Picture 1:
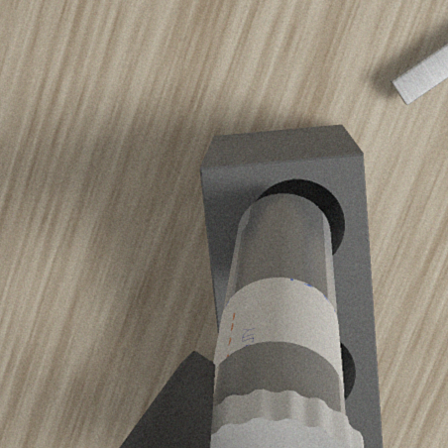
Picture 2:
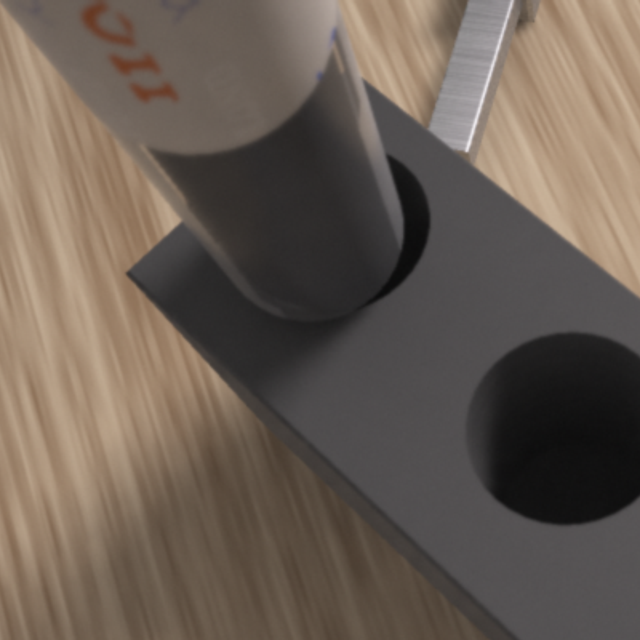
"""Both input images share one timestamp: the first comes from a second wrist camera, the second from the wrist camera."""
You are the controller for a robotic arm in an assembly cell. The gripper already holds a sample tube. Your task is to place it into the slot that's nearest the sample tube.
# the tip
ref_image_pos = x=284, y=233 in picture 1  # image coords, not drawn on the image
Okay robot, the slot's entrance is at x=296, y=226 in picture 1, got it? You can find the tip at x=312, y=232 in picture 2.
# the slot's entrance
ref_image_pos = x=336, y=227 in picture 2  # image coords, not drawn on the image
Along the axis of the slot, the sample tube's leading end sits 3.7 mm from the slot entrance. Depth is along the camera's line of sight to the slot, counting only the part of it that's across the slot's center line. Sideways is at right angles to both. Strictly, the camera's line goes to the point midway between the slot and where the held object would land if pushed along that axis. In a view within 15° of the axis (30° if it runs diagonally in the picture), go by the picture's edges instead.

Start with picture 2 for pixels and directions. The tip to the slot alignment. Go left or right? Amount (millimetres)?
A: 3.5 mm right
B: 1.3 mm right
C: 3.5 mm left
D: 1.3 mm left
A
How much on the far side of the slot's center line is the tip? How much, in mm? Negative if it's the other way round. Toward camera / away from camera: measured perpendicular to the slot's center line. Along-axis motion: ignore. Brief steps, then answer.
Picture 2: tip at x=312, y=232, slot at x=336, y=227
Picture 1: tip at x=284, y=233, slot at x=296, y=226
Let g be the gap along the axis, d the offset away from picture 2's camera, and s the offset to the right in picture 2
s ≈ -3.5 mm
In picture 2 it looks 0.8 mm out along the axis: 0.64 g + 0.77 d + 0.01 s = 0.8
In picture 1 it looks 1.6 mm out along the axis: 0.31 g - 0.87 d + 0.37 s = 1.6
Solving: g = 3.7 mm, d = -2.0 mm
=> -2.0
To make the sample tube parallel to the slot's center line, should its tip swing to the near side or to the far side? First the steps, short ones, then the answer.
Tip at x=312, y=232
30 mm back along its center line: x=243, y=106
If it were straight, that would be at x=222, y=63
The difference has a component of 42.7 px to the near side
At about 7.15 px/mm, that's 42.7 / 7.15 = 6.0 mm
Its tail end leans asin(6.0 / 30) = 12° that way, so its tip points to the far side
=> near side
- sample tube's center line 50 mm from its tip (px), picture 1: x=278, y=344
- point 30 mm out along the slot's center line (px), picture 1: x=302, y=262
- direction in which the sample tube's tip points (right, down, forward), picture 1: [0.01, -0.36, 0.93]
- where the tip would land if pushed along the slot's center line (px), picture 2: x=320, y=248
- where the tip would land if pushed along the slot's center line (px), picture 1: x=283, y=229
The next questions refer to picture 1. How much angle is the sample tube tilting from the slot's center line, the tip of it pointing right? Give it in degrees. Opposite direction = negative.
4
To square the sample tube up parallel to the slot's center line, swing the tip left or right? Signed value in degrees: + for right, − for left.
-4
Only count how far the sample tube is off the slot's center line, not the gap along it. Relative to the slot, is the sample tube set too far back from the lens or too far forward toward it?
Too far back from the lens, 0.6 mm.
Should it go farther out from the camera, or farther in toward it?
Farther in toward the camera, 0.6 mm.
